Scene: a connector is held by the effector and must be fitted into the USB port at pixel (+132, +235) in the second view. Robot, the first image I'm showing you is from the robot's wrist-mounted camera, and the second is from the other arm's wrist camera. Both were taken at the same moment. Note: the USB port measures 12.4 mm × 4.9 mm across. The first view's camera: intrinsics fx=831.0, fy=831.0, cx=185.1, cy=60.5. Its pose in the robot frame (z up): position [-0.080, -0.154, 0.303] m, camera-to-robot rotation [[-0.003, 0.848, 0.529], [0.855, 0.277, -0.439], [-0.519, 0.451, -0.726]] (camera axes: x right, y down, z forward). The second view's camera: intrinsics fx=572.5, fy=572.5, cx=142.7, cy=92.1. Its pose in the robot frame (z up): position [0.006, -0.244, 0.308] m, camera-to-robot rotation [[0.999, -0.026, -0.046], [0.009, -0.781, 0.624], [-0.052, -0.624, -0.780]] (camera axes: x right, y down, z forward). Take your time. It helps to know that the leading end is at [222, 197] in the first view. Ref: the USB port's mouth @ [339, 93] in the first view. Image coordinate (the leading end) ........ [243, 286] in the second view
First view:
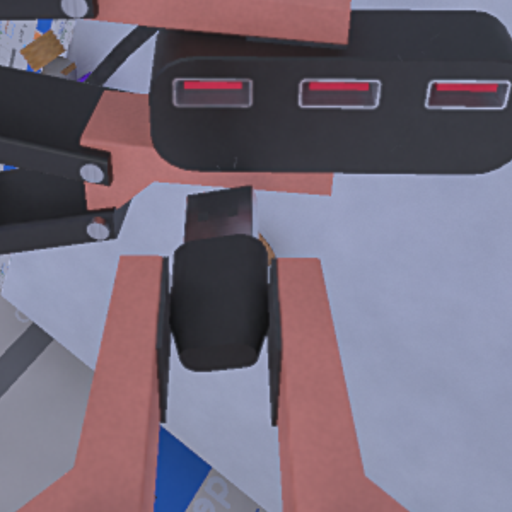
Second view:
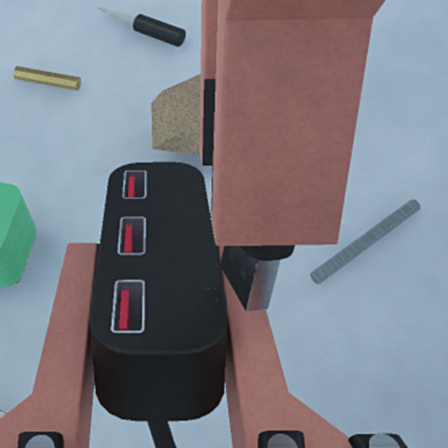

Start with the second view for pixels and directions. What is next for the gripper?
Tilt the connector's rear end 7.7 degrees left, pivoting on its leading end. Twist it 15.8 degrees clockwise, as seen from its rear end. Move the connector 21.8 mm left and 18.0 mm to the far side. Then push it straight in.

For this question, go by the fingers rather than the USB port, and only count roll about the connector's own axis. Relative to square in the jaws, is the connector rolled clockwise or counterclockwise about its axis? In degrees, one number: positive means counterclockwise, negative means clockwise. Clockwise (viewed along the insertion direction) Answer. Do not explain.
15.8
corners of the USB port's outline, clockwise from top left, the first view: [302, 81], [378, 81], [375, 106], [300, 105]
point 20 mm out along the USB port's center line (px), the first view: [355, 173]
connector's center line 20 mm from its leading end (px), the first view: [219, 294]
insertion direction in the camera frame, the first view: [0.04, -0.54, 0.84]
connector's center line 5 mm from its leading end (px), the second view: [248, 264]
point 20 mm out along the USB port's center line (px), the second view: [129, 152]
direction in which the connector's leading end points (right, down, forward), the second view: [-0.11, 0.91, 0.39]
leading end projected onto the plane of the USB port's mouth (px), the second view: [242, 297]
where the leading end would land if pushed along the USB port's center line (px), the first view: [222, 187]

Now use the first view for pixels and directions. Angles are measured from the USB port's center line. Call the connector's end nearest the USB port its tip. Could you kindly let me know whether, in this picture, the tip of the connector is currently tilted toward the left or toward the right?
The tip is tilted toward the right.

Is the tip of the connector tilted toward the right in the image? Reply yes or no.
yes

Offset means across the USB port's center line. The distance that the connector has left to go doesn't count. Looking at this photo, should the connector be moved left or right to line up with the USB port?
It should be moved right.

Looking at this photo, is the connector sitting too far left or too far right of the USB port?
It's sitting too far left.

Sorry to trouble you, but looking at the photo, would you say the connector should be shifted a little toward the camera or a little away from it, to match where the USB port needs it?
toward
